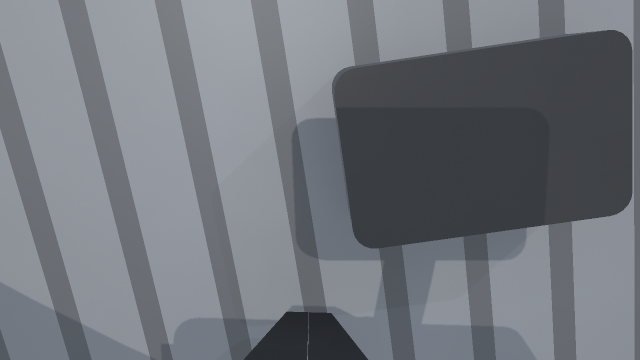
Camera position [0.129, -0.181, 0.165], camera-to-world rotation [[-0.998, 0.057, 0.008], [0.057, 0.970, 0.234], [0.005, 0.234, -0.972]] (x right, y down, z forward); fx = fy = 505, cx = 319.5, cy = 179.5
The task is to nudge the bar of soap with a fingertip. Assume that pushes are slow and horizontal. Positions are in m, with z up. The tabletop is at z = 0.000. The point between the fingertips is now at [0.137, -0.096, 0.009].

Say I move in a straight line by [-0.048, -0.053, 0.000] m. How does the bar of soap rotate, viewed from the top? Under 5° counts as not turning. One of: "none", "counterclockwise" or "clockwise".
clockwise

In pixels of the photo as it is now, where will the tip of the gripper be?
[452, 154]

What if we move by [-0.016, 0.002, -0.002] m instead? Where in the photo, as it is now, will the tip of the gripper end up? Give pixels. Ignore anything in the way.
[354, 317]
